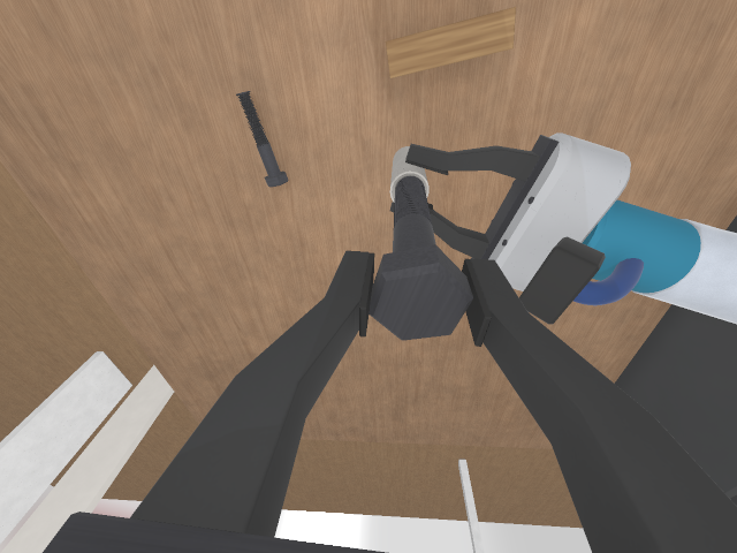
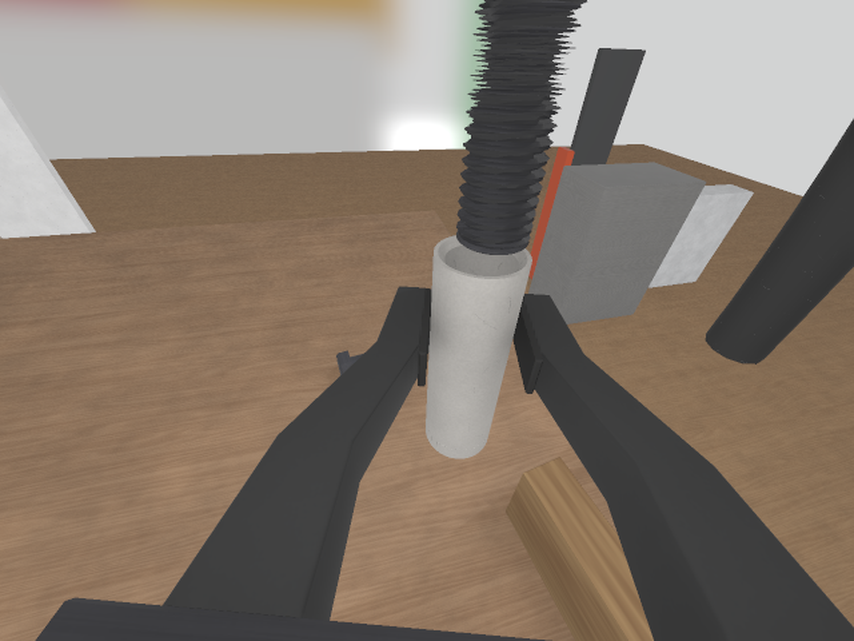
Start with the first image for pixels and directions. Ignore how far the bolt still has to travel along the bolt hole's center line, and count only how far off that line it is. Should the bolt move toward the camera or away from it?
away
